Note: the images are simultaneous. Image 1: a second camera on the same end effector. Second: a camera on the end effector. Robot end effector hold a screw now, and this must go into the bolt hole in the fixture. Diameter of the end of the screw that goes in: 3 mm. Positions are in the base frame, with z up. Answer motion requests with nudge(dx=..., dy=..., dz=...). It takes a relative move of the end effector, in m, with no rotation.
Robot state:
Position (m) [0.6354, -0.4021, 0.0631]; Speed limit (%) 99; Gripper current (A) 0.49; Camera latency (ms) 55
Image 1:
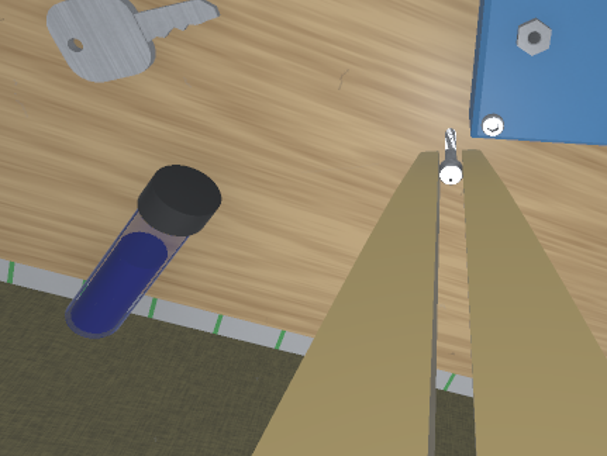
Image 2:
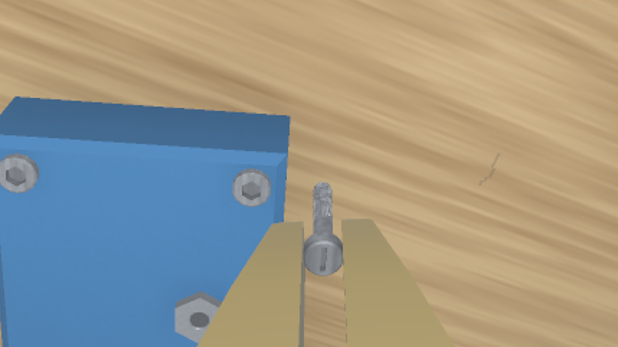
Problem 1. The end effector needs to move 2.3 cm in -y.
nudge(dx=0.0000, dy=-0.0230, dz=0.0000)

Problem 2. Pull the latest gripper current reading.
0.49 A
